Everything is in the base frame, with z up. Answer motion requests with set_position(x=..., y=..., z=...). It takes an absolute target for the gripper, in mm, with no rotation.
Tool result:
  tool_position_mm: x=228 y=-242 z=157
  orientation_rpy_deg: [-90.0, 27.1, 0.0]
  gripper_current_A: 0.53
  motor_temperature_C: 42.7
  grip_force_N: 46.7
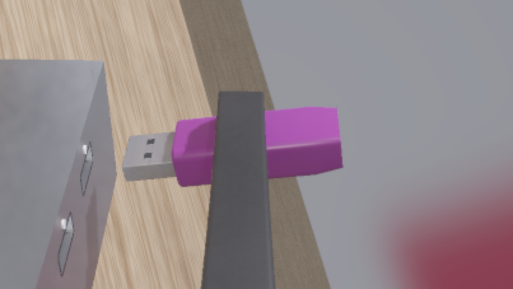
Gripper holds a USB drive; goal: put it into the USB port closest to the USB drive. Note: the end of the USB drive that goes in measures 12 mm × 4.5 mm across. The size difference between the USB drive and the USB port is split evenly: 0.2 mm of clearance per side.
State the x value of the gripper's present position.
228 mm
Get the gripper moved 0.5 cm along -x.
set_position(x=223, y=-242, z=157)
